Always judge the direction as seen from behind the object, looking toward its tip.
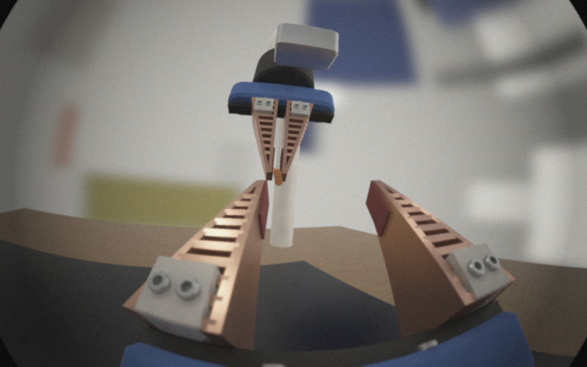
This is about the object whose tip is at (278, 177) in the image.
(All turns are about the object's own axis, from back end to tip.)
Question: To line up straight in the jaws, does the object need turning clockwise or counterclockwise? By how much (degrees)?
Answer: counterclockwise, 14°
